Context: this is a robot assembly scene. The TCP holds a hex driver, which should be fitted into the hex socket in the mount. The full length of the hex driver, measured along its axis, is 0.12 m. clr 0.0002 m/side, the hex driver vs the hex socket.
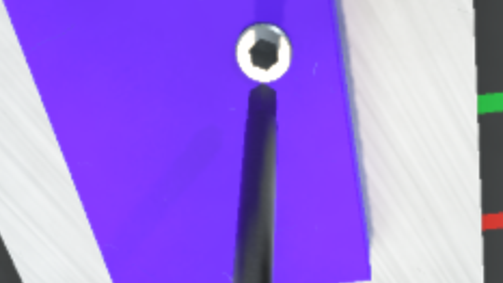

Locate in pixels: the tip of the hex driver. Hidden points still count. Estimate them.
(263, 98)
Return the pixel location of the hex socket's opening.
(263, 55)
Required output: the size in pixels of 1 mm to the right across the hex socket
6.5
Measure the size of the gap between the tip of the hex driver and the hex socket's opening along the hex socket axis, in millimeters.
8.5 mm
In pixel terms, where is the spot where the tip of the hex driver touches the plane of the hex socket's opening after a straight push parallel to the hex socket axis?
(265, 70)
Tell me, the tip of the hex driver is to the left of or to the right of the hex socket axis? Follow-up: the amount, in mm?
right, 0.6 mm
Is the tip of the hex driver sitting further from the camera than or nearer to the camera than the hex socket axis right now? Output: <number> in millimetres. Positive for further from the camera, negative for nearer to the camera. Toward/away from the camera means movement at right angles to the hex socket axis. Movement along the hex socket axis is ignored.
2.3
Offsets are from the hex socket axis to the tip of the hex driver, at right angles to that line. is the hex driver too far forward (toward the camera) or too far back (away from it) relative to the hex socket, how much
too far back, 2.3 mm
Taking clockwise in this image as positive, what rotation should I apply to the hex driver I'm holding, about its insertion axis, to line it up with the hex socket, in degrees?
-10°
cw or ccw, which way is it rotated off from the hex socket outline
cw
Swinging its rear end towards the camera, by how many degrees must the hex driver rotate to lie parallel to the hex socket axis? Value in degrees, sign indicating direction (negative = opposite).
-6
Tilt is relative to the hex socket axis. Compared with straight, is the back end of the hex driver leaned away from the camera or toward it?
Toward the camera
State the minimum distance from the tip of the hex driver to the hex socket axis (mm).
2.3 mm
